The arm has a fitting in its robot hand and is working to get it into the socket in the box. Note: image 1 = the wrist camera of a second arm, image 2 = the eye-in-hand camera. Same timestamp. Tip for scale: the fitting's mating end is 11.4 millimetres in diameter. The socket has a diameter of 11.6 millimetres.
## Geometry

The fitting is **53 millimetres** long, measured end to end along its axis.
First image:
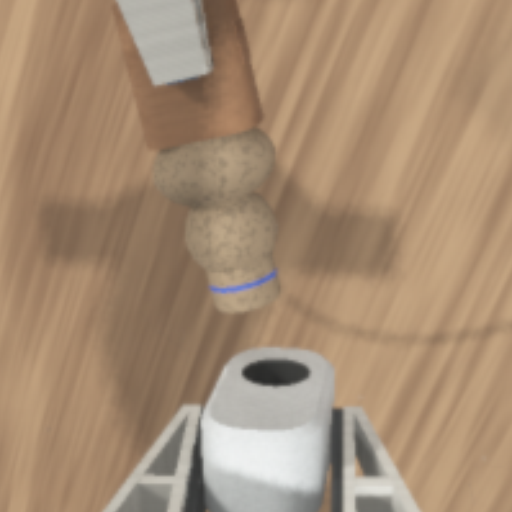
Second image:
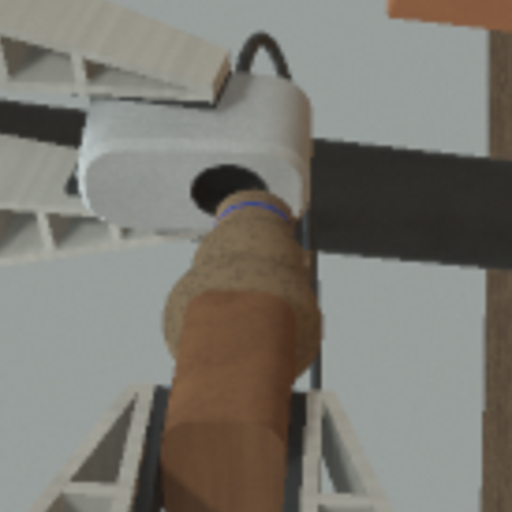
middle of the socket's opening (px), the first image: (276, 372)
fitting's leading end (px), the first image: (248, 300)
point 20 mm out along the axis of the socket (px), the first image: (275, 257)
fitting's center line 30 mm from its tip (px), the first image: (204, 127)
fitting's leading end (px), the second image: (255, 222)
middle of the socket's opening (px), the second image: (229, 192)
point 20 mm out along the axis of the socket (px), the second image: (221, 295)
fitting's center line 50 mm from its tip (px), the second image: (225, 466)
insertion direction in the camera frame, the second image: [0.01, -0.72, 0.70]
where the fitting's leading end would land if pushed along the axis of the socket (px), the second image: (258, 168)
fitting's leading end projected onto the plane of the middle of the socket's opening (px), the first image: (249, 360)
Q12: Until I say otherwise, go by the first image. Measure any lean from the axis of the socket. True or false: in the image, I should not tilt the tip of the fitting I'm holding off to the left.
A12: False
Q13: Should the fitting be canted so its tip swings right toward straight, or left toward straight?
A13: Left
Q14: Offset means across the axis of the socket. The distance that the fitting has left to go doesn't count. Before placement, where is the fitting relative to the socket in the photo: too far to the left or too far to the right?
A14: It's too far to the left.
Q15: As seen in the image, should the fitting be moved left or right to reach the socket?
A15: Right
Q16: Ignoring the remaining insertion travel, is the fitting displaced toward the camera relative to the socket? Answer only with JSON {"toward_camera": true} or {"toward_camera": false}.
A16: {"toward_camera": false}
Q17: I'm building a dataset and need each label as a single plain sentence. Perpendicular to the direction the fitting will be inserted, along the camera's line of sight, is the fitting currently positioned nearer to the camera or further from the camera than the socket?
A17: It is positioned further from the camera.
